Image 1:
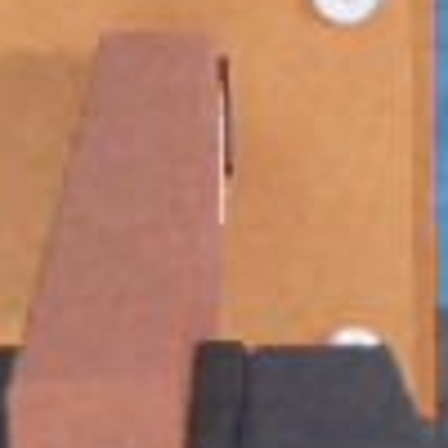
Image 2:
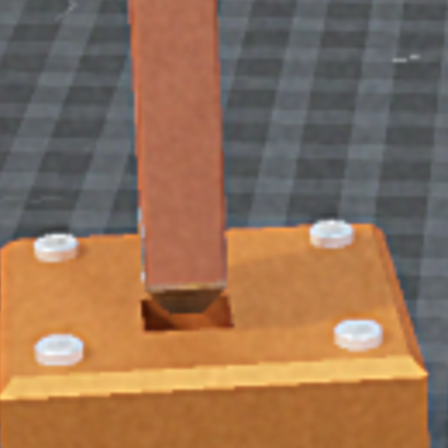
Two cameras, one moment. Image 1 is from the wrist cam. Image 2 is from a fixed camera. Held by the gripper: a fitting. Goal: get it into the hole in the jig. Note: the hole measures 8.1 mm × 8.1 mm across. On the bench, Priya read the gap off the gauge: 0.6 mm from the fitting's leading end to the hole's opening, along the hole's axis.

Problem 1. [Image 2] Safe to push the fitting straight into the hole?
Yes. It's lined up and straight, so guide it straight in.

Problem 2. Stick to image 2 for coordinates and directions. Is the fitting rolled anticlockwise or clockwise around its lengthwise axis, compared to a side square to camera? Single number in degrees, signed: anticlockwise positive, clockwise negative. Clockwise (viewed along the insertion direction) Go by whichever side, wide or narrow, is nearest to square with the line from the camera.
+2
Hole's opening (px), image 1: (166, 118)
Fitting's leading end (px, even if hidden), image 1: (166, 121)
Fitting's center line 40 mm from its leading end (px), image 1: (122, 408)
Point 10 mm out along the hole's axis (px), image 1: (157, 175)
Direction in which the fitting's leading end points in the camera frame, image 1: [-0.02, -0.26, 0.97]
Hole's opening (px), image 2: (186, 313)
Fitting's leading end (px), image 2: (185, 307)
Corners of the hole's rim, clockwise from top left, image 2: (140, 299), (228, 294), (234, 328), (143, 332)
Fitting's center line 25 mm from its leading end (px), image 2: (173, 42)
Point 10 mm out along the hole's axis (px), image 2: (182, 210)
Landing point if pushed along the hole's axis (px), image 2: (186, 313)
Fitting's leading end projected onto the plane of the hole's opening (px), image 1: (167, 118)
